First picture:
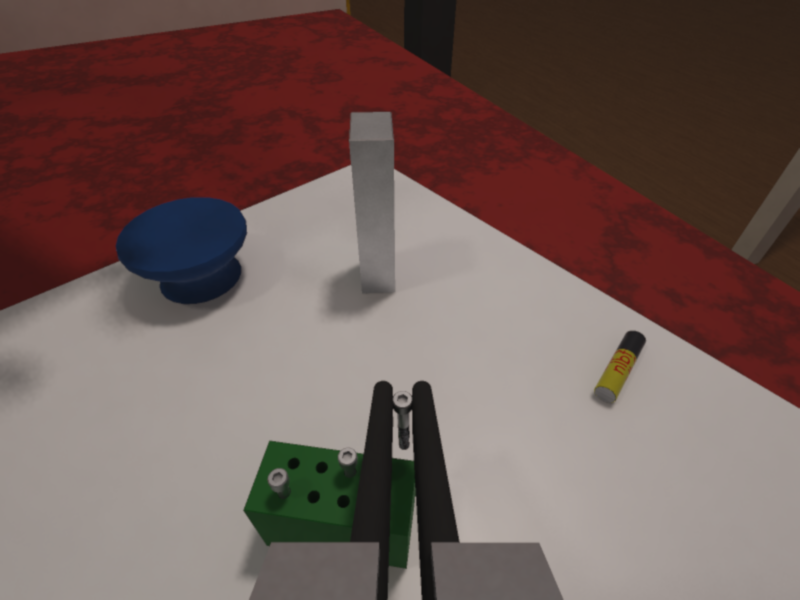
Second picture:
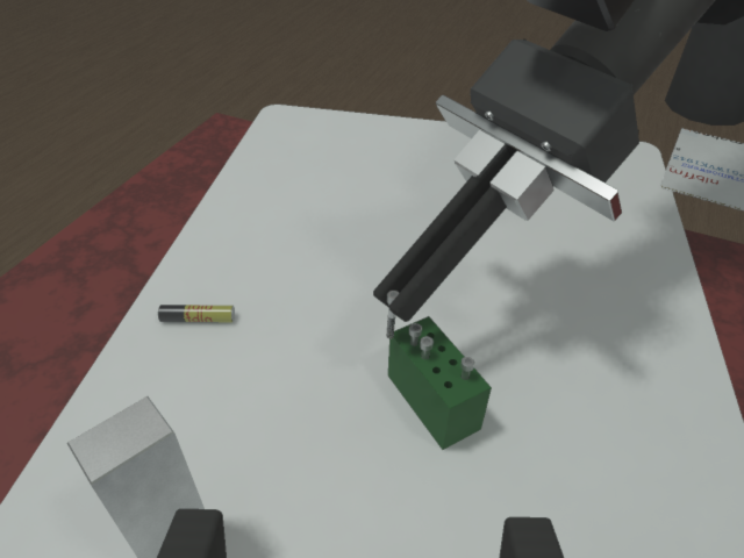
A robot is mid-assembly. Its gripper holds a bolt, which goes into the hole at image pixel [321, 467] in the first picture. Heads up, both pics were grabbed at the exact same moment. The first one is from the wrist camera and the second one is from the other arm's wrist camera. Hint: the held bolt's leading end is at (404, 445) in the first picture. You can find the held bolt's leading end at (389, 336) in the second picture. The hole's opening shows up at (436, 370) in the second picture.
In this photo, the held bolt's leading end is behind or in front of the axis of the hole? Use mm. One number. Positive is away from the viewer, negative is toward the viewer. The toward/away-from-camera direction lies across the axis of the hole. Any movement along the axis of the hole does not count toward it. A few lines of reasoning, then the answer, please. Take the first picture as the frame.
The first picture: tip at (404, 445), hole at (321, 467)
The second picture: tip at (389, 336), hole at (436, 370)
Let g be the gap along the axis, d the offset away from the first picture's camera, and s the offset to the right in the first picture
s ≈ 29.1 mm
In the first picture it looks -2.5 mm out along the axis: 0.43 g + 0.88 d - 0.18 s = -2.5
In the second picture it looks 13.2 mm out along the axis: 0.62 g - 0.67 d + 0.4 s = 13.2
Solving: g = 3.8 mm, d = 1.2 mm
Answer: 1.2
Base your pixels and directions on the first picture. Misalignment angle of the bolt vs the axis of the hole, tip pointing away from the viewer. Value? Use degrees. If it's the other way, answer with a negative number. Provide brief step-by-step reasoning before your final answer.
If it were straight, the bolt would be seen about 27° from end-on
It's seen about 26° from end-on
Its back end leans 27 - 26 = 1° toward the viewer, so its tip points away from the viewer
Answer: 1
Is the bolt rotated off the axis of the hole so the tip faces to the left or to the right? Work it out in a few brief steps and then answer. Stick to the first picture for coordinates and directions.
Tip at (404, 445)
30 mm back along its center line: (402, 399)
If it were straight, that would be at (405, 398)
The difference has a component of 2.7 px to the left
At about 3.31 px/mm, that's 2.7 / 3.31 = 0.8 mm
Its back end leans asin(0.8 / 30) = 2° that way, so its tip points to the right
Answer: Right
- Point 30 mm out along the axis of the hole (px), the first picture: (309, 423)
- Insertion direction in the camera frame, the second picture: [-0.01, 0.72, 0.69]
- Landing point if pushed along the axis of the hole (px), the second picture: (389, 341)
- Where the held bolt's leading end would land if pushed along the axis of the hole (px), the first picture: (404, 450)
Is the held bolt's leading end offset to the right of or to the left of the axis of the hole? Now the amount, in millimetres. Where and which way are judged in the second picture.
24.7 mm left
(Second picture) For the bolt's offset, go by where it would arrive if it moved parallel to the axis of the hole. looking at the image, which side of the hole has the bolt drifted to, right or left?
left
